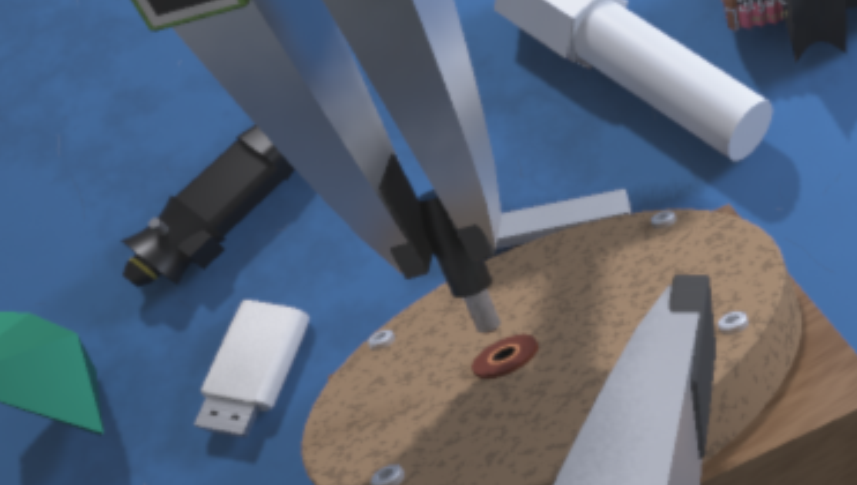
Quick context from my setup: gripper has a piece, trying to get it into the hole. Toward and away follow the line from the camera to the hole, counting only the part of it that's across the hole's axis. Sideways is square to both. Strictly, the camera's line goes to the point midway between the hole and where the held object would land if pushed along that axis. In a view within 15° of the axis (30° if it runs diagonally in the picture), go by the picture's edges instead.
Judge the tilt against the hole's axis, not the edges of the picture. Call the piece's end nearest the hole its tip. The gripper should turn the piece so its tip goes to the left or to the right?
So the tip goes to the right.
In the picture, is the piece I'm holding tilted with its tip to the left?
Yes
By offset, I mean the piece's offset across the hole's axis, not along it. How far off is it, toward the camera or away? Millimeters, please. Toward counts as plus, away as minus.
+4.7 mm
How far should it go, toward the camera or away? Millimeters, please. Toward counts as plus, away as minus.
-4.7 mm
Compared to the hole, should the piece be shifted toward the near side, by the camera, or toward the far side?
Toward the far side, 4.7 mm.
